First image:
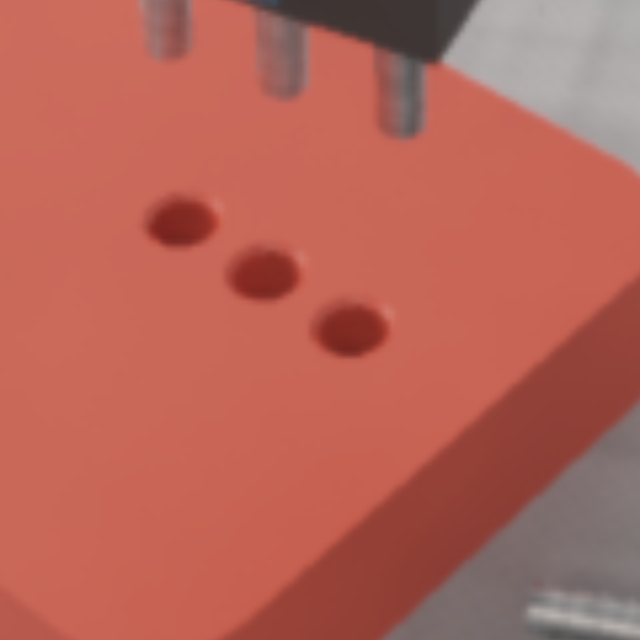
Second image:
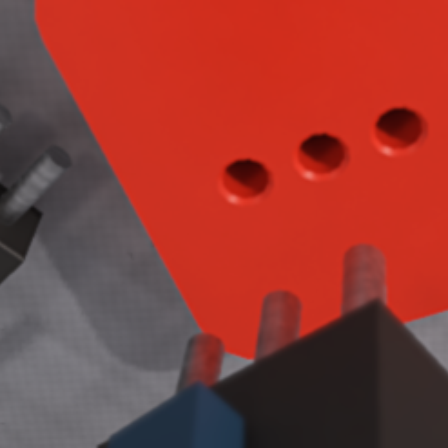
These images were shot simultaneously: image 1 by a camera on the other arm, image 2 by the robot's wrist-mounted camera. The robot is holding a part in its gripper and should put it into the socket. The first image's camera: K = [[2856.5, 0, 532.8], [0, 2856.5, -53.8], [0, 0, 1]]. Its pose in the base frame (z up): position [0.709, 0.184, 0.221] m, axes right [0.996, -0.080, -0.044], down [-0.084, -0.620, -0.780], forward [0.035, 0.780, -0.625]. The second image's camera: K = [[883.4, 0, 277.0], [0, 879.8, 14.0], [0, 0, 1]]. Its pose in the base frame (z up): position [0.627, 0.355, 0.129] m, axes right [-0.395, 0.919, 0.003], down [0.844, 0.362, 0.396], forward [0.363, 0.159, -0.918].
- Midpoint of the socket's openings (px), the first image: (266, 271)
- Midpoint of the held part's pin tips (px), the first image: (284, 82)
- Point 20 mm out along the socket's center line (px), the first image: (244, 122)
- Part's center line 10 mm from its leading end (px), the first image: (280, 4)
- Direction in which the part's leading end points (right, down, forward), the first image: [-0.03, 0.73, 0.68]
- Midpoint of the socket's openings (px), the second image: (321, 157)
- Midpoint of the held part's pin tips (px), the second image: (282, 305)
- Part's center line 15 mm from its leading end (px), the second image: (269, 409)
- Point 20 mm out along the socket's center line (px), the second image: (328, 243)
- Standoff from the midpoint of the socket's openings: 28.6 mm
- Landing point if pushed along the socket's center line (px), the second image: (280, 170)
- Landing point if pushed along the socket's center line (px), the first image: (312, 299)
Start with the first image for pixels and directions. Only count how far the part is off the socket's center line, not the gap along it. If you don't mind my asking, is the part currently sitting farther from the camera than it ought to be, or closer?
closer
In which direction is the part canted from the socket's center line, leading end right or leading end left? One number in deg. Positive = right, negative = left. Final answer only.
-3
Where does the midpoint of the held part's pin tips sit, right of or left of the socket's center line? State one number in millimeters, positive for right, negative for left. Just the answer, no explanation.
4.2
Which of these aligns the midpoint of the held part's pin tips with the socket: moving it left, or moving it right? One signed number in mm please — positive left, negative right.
4.2
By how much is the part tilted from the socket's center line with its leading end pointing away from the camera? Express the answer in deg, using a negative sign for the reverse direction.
5
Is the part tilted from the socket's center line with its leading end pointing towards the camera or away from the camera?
Away
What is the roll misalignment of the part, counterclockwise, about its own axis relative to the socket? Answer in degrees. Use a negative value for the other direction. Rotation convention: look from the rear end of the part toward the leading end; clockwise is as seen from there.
18
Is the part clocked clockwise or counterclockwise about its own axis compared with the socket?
Counterclockwise
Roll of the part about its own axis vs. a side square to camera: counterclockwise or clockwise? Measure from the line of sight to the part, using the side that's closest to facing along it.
Clockwise
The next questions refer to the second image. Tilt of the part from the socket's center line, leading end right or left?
Right
